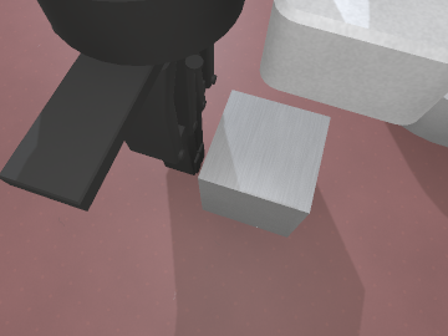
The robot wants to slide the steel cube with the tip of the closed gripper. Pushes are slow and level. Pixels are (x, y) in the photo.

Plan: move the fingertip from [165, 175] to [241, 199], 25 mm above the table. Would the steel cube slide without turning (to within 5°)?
No
